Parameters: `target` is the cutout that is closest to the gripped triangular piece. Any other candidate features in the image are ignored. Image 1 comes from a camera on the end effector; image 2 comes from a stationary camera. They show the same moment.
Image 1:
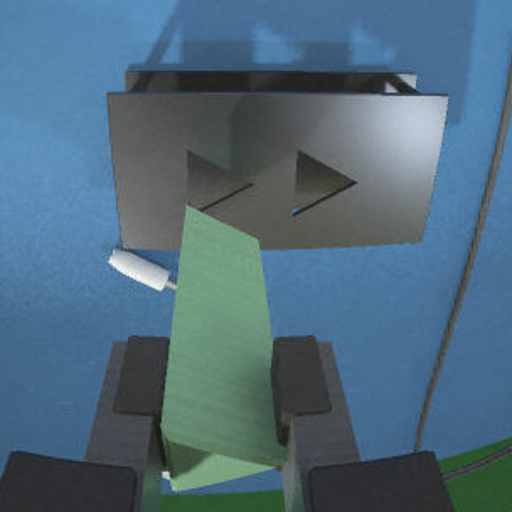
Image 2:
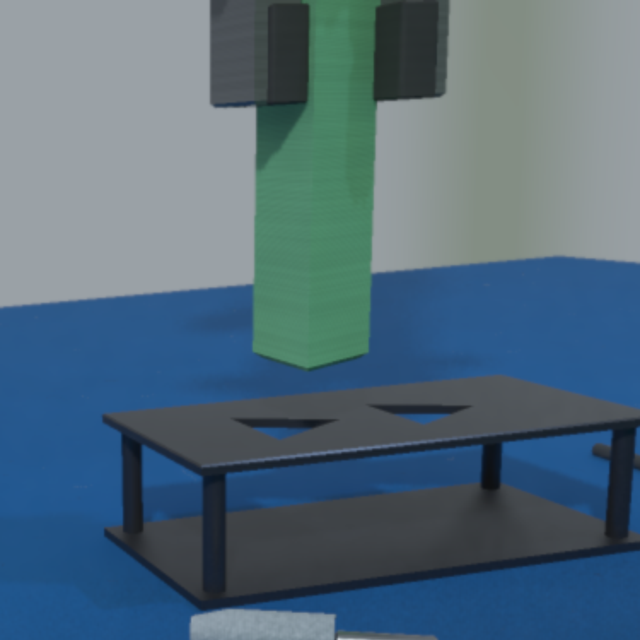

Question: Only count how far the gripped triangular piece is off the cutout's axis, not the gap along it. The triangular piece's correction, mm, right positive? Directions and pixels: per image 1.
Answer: -1.2 mm
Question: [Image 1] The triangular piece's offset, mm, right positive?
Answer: 1.2 mm
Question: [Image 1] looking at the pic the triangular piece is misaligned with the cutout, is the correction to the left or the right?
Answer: to the left
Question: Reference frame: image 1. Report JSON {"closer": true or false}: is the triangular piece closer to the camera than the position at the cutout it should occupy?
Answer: {"closer": false}
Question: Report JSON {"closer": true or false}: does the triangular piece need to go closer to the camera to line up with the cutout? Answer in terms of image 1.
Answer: {"closer": true}
